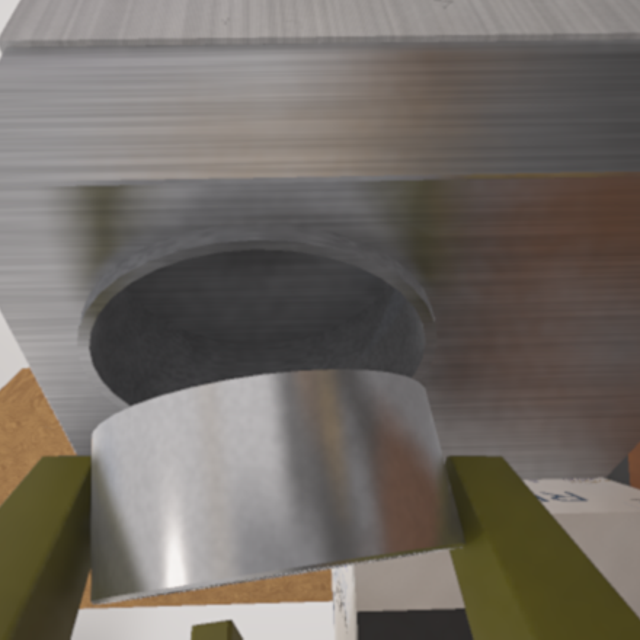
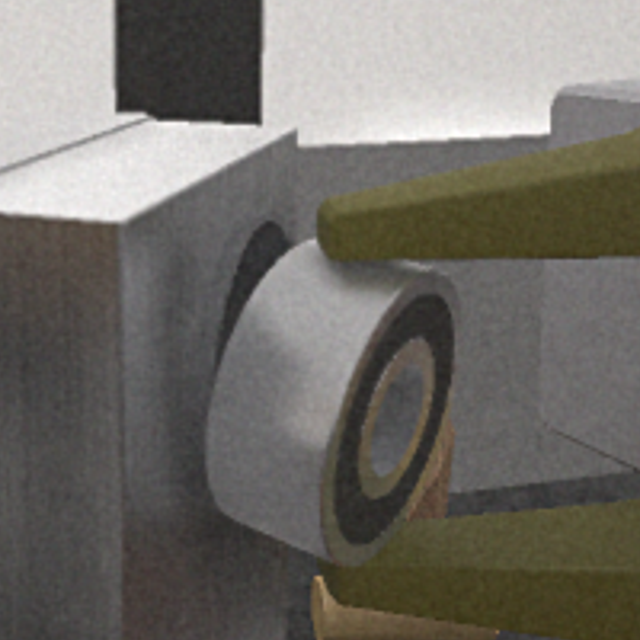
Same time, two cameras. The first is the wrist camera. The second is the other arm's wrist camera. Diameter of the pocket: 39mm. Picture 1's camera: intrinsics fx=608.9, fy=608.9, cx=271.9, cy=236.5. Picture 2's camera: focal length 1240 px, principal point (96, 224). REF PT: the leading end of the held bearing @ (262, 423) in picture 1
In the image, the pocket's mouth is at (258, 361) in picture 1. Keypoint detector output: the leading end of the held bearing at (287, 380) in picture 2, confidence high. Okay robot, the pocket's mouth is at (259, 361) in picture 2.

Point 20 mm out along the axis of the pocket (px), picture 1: (260, 542)
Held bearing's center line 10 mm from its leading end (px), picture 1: (273, 515)
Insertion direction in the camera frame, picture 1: [-0.03, -0.72, 0.69]
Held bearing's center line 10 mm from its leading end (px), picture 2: (356, 404)
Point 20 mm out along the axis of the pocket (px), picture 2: (407, 380)
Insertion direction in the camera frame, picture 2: [-0.91, -0.08, 0.40]
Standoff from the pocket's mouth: 5 mm
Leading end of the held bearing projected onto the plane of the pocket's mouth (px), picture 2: (248, 375)
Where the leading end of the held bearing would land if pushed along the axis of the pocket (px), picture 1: (261, 383)
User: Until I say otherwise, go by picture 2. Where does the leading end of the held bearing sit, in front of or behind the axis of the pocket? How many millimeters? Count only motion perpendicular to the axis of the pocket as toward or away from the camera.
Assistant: 5 mm in front
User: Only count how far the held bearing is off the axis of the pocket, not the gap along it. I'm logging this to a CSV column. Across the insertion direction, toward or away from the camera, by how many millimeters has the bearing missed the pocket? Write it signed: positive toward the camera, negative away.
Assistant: 5
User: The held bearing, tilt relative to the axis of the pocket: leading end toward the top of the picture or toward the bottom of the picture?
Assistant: Up
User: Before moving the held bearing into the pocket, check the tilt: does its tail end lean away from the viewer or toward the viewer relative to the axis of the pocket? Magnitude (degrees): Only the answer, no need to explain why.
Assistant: 11° toward
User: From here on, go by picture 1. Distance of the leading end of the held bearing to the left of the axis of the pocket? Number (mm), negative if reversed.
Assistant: 0
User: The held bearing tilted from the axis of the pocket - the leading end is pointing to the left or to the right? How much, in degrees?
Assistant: 6° left
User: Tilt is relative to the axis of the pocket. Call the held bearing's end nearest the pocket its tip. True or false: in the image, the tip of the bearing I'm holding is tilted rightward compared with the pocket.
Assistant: False
